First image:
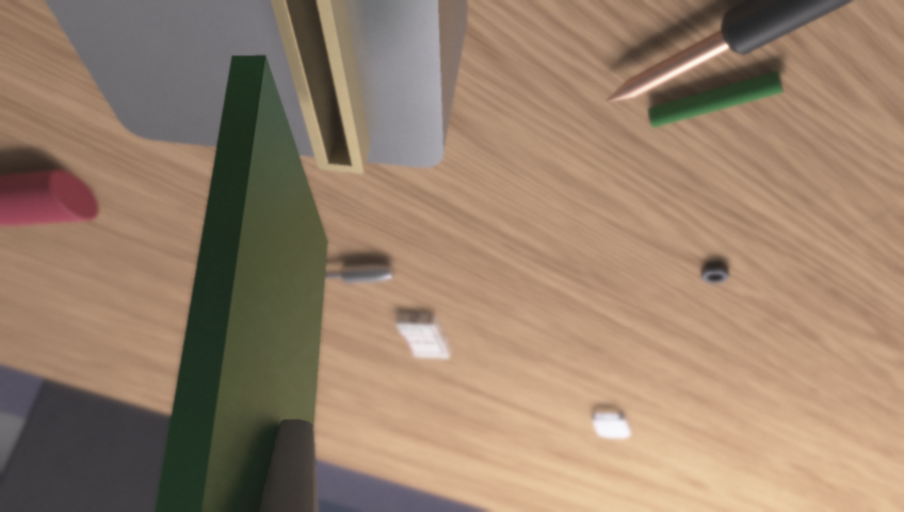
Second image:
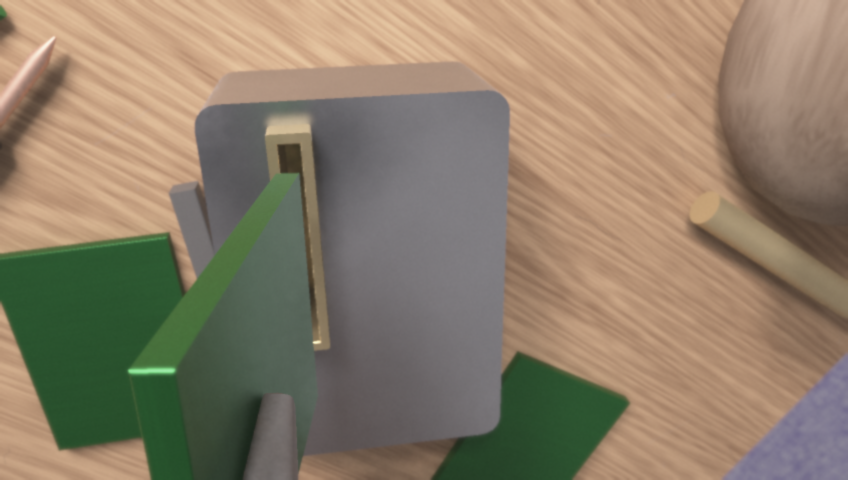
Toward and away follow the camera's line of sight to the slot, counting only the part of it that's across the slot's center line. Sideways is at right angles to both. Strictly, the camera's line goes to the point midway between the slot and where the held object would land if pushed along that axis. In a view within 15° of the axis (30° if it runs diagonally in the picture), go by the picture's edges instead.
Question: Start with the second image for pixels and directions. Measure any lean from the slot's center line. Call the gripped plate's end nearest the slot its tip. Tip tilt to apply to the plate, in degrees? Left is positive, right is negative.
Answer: +9°

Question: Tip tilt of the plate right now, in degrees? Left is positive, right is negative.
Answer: -9°

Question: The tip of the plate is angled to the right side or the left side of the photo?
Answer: It is angled to the right side.

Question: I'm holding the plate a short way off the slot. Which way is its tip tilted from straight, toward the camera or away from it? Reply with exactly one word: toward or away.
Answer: away
